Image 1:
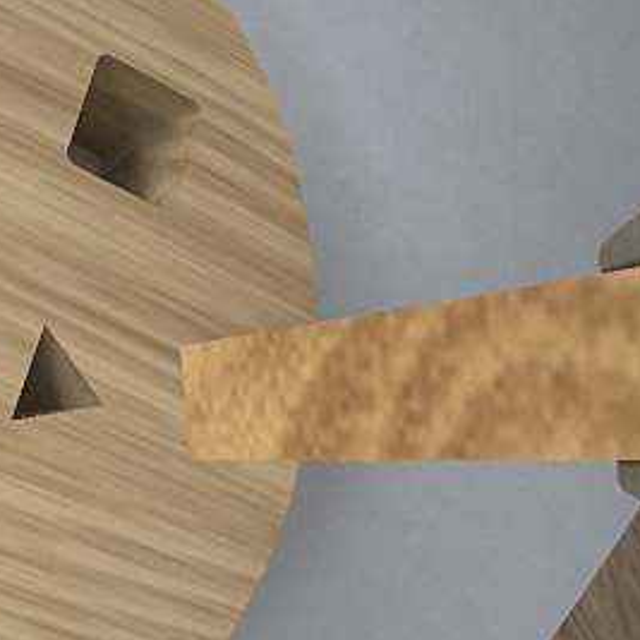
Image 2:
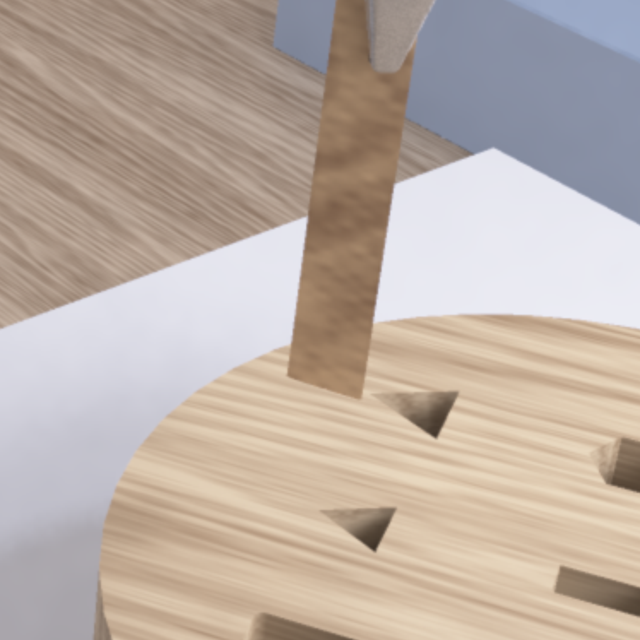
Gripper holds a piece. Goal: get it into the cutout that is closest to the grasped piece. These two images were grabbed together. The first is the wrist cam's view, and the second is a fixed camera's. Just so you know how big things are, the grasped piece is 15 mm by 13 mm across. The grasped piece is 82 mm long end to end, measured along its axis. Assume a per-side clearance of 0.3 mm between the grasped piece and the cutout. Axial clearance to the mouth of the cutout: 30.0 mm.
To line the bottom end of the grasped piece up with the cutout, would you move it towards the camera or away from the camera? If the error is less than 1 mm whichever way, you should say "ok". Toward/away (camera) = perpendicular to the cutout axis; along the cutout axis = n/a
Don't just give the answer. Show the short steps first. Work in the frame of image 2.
Image 2: tip at (331, 379), cutout at (363, 523)
Image 1: tip at (210, 401), cutout at (53, 383)
Let g be the gap along the axis, d the offset away from image 2's camera, and s the offset to the right in image 2
s ≈ -10.1 mm
In image 2 it looks 25.4 mm out along the axis: 0.8 g + 0.59 d + 0.01 s = 25.4
In image 1 it looks 5.3 mm across the axis (down is positive): 0.95 d - 0.31 s = 5.3
Solving: g = 30.2 mm, d = 2.3 mm
So: Towards

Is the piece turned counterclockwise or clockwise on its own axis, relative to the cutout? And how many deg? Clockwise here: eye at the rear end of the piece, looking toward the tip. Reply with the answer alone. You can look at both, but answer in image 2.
26° counterclockwise

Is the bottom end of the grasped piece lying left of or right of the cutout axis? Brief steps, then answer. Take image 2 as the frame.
Tip at (331, 379), cutout at (363, 523)
Gap along the axis ≈ 30.0 mm
Pushed straight in, it lands at (313, 507)
Its miss has a component of 52.1 px left
Scale that way ≈ 5.17 px/mm
Offset = 52.1 / 5.17 = 10.1 mm
So: Left
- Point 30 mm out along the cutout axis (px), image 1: (148, 369)
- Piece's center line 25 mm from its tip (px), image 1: (323, 391)
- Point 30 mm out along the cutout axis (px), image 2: (384, 394)
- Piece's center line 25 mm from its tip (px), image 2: (348, 264)
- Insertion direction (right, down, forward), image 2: [-0.10, 0.86, 0.50]
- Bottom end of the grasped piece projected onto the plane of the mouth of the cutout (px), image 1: (109, 409)

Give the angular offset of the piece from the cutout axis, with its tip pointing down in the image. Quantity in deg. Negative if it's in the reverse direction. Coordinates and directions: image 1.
0

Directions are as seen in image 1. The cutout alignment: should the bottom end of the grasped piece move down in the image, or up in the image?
Up

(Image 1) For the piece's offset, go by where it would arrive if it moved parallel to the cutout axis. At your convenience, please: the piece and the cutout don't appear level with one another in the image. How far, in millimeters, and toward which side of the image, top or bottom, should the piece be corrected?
Toward the top, 5.0 mm
